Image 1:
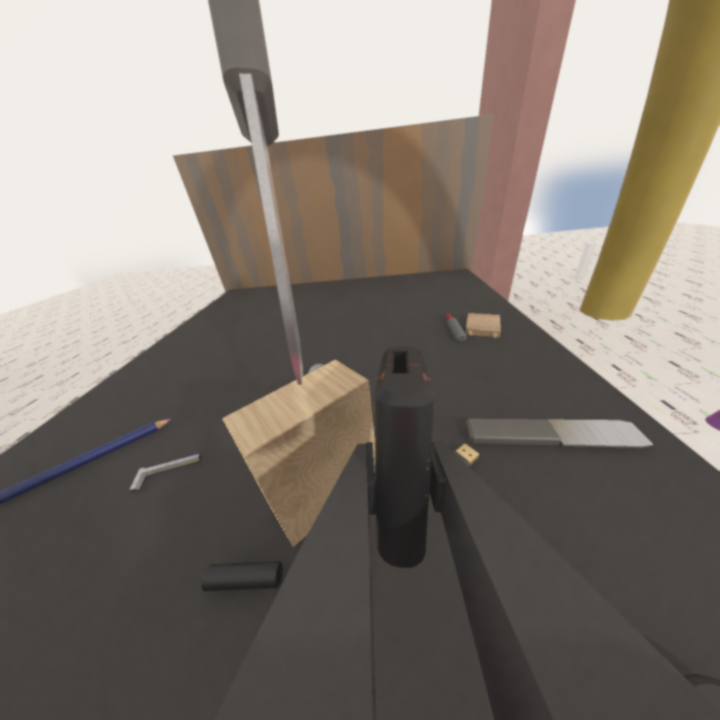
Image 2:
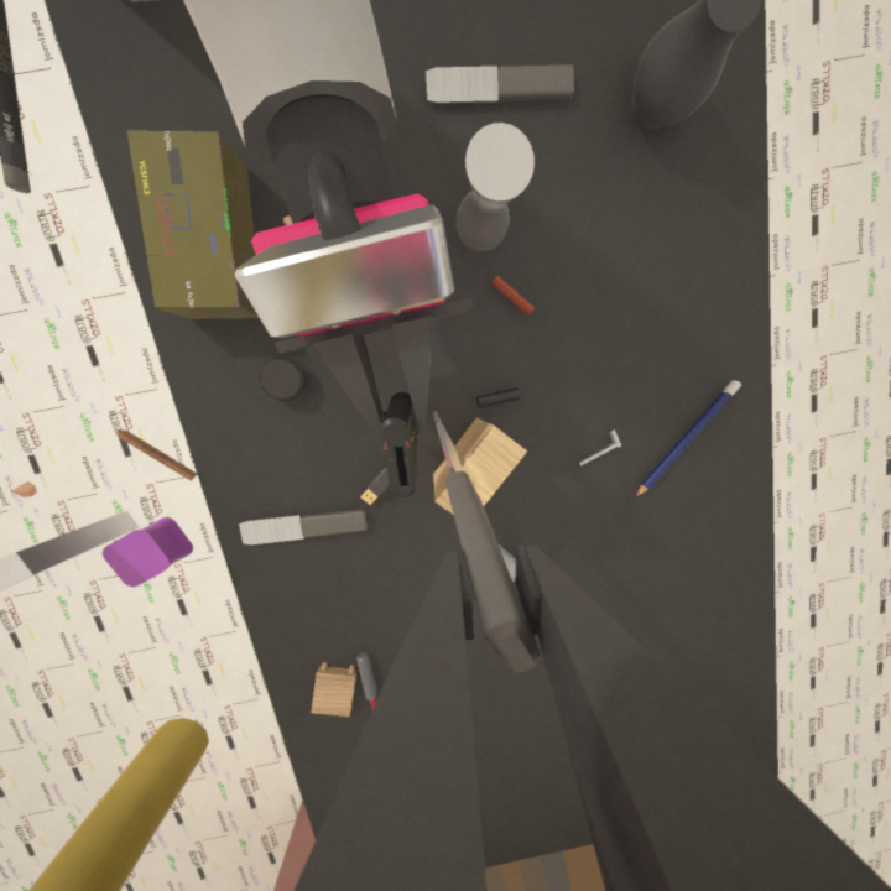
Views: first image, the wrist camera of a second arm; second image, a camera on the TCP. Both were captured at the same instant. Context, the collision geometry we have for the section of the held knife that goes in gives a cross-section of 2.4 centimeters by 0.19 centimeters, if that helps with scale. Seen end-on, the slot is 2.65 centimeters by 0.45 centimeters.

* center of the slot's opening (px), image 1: [399, 359]
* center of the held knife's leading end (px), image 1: [300, 374]
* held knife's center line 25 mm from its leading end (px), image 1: [283, 277]
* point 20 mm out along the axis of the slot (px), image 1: [400, 300]
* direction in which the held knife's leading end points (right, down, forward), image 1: [0.12, 0.97, 0.21]
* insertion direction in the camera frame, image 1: [0.03, 0.95, 0.30]
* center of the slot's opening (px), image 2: [401, 467]
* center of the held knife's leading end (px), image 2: [442, 426]
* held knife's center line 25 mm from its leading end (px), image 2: [449, 448]
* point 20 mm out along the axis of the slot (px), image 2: [398, 486]
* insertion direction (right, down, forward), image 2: [-0.05, -0.43, 0.90]
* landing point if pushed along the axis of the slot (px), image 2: [442, 423]
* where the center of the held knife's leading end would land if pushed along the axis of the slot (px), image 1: [301, 386]
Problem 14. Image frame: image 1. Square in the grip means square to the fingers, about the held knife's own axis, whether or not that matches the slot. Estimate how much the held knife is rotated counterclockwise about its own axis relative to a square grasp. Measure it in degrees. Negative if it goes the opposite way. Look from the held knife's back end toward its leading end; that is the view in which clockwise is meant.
21
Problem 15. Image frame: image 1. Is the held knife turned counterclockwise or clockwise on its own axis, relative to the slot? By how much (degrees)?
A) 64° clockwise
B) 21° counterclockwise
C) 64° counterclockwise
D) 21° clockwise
B
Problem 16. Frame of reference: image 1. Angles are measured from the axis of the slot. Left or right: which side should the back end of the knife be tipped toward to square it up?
Right
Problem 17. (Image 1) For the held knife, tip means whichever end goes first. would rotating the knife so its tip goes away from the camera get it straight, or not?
yes
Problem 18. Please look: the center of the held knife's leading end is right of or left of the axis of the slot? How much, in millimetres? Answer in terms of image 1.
left, 30.1 mm
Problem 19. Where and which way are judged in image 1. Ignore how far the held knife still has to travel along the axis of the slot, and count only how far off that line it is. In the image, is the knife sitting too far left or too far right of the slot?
Left
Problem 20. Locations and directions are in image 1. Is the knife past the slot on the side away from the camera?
No
